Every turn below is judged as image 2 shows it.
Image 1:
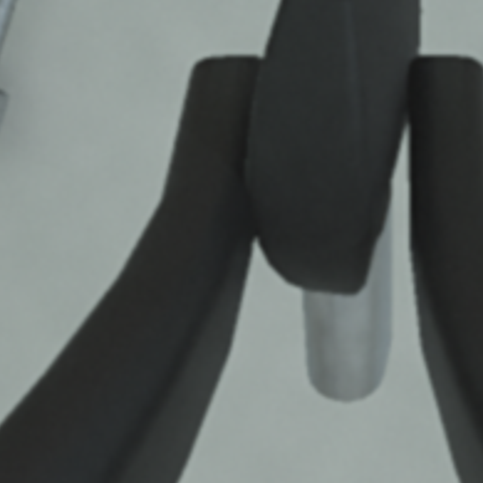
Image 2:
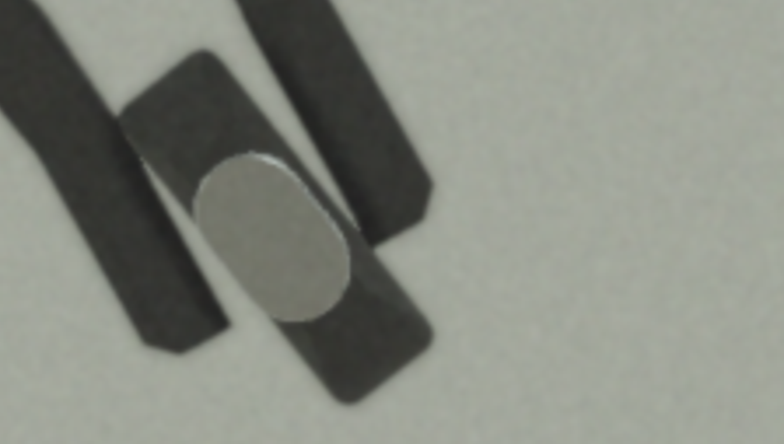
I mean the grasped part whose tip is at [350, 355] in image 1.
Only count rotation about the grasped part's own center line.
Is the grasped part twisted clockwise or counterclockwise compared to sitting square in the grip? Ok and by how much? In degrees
counterclockwise, 9°
